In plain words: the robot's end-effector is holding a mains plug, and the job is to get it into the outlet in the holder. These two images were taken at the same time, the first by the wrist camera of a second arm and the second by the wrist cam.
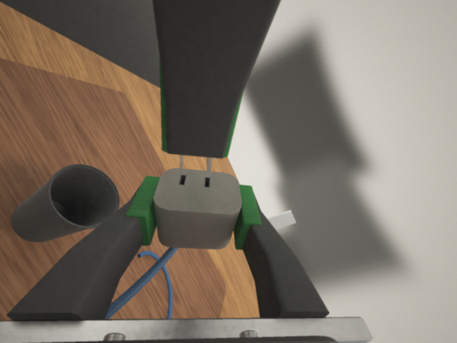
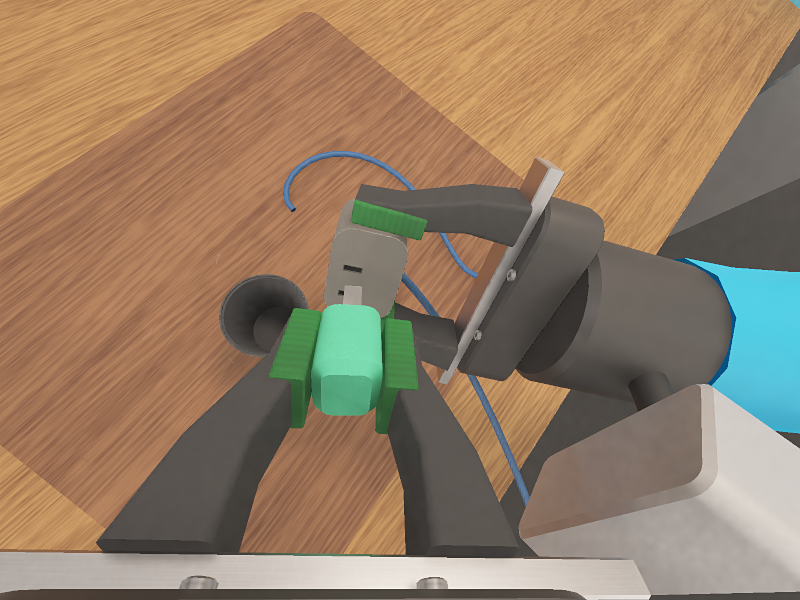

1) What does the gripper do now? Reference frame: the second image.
Tilt the mains plug's tail end 2° left, pivoting on its tip. Twist it 8° clockwise, as seen from its tail end. Shift the mains plug 2.1 mm left and 0.6 mm toward the camera. Then push it straight in.

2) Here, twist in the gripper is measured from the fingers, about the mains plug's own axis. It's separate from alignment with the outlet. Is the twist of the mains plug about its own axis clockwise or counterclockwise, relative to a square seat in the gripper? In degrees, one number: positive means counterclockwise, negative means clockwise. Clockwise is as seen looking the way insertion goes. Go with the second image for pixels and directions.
3

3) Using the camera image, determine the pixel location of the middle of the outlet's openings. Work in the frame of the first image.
(195, 180)

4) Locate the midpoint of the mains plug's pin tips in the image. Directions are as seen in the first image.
(194, 166)

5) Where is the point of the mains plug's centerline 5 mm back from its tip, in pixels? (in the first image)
(195, 158)

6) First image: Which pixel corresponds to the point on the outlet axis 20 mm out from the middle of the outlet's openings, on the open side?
(197, 148)

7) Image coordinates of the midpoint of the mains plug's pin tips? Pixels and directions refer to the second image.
(352, 300)

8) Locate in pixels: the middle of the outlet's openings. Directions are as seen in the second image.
(349, 282)

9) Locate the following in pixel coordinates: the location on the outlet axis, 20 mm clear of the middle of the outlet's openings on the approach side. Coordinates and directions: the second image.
(344, 313)

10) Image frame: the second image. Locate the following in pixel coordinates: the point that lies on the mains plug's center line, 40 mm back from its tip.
(346, 384)

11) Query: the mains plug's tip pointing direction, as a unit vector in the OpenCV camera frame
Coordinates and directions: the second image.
[-0.08, -0.60, 0.80]

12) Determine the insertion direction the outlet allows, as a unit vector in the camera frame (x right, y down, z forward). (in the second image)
[-0.03, -0.61, 0.80]

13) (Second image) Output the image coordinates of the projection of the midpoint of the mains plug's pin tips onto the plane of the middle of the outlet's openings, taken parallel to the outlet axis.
(354, 284)

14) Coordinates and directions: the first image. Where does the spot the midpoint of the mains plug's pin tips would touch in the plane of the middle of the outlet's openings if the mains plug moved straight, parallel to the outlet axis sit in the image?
(193, 183)

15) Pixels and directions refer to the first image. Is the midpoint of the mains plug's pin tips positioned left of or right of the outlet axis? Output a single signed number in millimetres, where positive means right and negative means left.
-0.6
